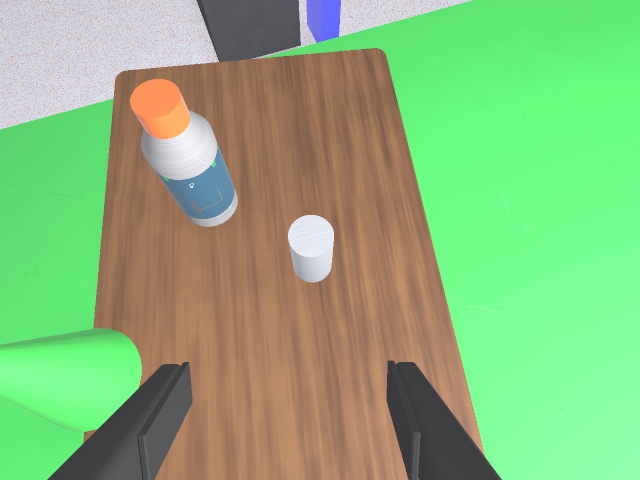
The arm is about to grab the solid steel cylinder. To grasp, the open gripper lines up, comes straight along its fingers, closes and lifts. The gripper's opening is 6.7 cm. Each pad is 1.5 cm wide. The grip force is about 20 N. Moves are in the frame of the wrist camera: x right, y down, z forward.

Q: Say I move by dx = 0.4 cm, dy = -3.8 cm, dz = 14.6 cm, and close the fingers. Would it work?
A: Yes.

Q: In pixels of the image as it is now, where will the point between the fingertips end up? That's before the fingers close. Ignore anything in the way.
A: (310, 254)
